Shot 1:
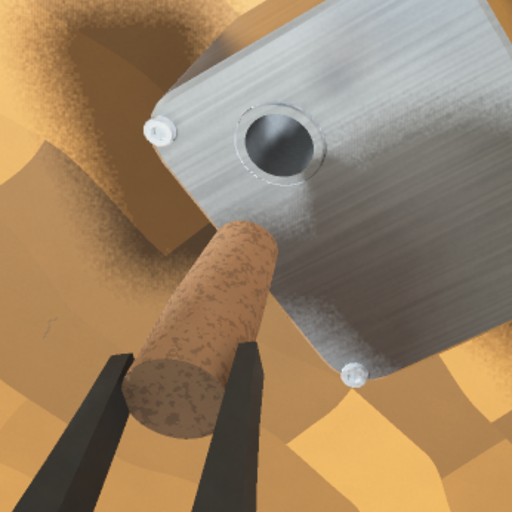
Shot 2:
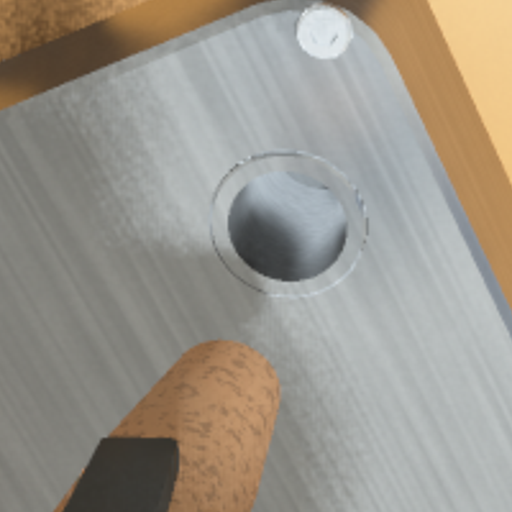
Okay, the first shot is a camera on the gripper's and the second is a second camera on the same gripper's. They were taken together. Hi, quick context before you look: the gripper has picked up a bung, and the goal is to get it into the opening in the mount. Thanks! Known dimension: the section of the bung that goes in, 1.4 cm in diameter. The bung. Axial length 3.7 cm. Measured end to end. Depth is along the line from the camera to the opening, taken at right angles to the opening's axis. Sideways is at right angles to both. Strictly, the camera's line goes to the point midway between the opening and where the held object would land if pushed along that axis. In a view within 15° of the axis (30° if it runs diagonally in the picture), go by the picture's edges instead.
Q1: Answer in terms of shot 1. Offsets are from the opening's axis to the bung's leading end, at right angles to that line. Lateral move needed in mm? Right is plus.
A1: -3.4 mm

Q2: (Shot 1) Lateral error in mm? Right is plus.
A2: 3.4 mm

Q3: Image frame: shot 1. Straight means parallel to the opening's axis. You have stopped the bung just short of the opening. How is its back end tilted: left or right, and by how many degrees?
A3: Right, 2°

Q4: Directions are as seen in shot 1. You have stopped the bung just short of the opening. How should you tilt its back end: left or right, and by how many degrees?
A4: Left, 2°

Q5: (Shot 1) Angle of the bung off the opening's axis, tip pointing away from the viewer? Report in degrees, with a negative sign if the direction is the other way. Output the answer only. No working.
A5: -3

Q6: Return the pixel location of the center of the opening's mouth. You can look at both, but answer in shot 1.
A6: (279, 145)

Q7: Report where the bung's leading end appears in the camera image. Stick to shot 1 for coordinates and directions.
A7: (245, 247)

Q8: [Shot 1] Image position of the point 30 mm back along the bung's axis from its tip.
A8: (191, 365)

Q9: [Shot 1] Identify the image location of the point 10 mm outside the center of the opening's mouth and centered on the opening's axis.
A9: (267, 167)

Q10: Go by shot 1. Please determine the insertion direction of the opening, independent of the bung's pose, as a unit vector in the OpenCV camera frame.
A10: [0.03, -0.49, 0.87]

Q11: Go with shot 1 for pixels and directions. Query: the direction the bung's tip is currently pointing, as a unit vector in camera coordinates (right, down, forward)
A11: [0.03, -0.54, 0.84]

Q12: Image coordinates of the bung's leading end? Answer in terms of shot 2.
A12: (225, 390)

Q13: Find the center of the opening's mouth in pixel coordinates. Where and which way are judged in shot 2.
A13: (287, 227)

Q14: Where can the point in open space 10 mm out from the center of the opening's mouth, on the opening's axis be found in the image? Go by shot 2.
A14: (276, 255)

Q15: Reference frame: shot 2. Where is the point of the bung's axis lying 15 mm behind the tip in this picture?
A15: (188, 459)

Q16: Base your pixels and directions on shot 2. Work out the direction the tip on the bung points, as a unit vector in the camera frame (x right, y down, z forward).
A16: [-0.04, -0.36, 0.93]

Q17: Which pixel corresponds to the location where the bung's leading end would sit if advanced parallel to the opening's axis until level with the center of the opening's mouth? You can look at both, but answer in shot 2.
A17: (279, 253)

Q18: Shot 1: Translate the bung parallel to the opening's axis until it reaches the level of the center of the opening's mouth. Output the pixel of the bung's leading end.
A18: (296, 149)
